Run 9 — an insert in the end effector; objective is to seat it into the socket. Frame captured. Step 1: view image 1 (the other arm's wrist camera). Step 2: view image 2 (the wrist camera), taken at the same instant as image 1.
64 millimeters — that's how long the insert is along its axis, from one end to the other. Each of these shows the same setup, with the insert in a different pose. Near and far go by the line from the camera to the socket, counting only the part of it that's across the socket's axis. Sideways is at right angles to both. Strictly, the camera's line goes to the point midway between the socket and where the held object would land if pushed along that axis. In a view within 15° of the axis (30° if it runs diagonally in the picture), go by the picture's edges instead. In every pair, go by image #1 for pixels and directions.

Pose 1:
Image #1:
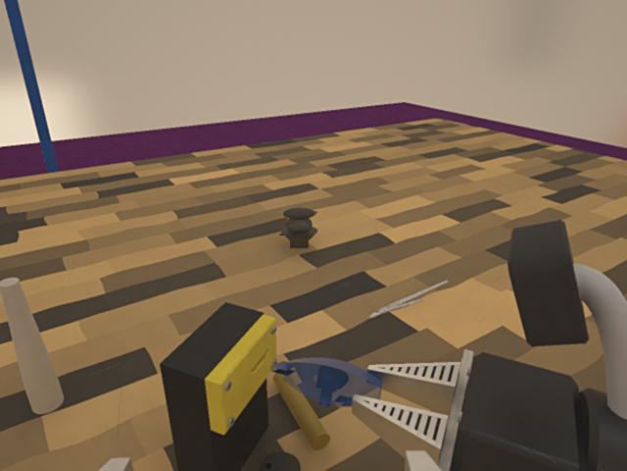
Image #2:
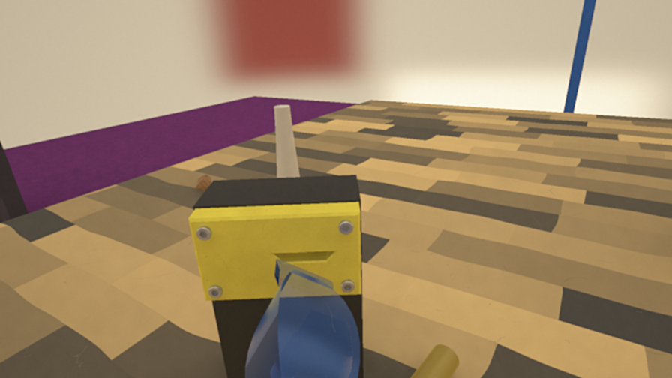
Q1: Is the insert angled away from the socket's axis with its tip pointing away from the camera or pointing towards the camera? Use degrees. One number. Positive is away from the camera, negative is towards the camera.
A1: -2
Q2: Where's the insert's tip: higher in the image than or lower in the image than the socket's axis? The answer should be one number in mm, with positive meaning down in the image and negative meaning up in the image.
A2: -0.1

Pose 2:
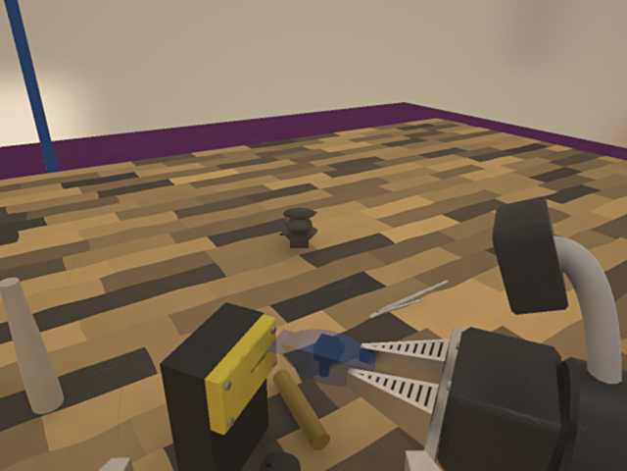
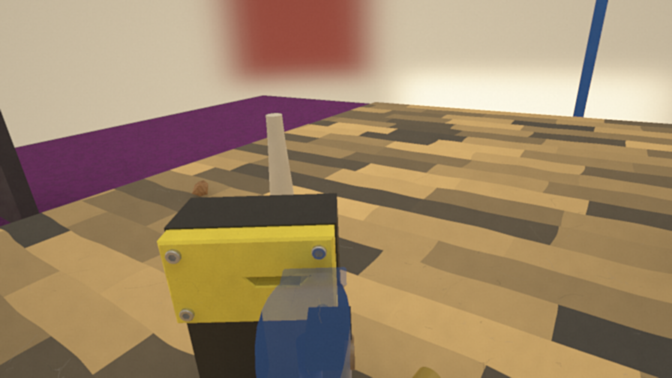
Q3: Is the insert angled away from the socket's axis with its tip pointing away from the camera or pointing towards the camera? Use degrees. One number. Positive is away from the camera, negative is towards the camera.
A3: 0
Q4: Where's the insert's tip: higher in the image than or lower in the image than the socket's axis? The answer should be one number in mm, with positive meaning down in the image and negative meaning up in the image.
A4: -14.3
